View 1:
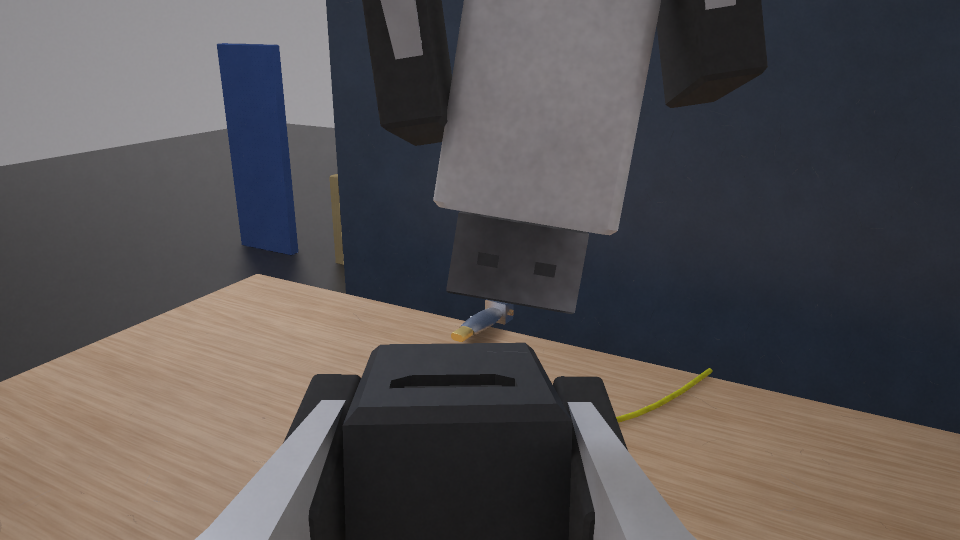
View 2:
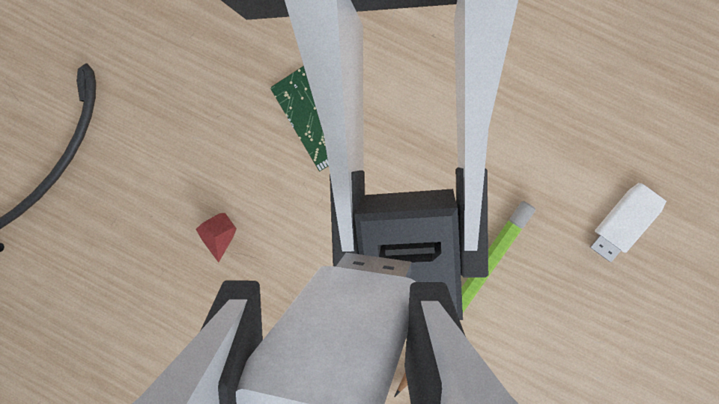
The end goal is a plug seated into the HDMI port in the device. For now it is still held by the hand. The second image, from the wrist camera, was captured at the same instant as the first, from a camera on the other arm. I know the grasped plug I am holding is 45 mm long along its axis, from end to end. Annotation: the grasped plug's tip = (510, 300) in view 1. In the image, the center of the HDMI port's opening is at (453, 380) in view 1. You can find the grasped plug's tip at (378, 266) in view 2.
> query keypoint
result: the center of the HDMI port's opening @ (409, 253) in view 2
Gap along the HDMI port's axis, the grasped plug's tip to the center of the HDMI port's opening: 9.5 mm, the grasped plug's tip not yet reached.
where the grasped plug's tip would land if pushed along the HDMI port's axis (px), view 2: (381, 248)
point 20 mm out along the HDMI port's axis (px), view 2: (407, 295)
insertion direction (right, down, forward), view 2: [0.12, -0.30, 0.95]
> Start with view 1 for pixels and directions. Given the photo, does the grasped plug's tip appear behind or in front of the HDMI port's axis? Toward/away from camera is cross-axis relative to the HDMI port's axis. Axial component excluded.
in front
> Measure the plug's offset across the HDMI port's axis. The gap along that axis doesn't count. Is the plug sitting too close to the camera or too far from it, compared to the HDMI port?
Too close
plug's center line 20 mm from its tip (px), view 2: (350, 316)
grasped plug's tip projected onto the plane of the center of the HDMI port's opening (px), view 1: (509, 383)
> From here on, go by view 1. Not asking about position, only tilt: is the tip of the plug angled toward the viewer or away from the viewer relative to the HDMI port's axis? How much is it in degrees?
1° toward
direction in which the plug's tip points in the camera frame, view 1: [-0.16, 0.98, 0.12]
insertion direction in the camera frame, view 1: [0.00, 0.99, 0.14]
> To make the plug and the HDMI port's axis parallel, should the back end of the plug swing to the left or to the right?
left
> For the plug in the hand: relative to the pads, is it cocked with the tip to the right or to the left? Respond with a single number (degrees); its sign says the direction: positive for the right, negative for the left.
-17
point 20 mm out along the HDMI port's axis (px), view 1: (453, 205)
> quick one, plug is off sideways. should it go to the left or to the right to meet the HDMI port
to the left
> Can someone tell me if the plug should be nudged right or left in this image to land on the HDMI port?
It should be nudged left.
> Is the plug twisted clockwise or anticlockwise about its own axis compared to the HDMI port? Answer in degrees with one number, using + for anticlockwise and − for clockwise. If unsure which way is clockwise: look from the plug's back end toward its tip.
-8
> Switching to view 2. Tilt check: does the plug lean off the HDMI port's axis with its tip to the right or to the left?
right
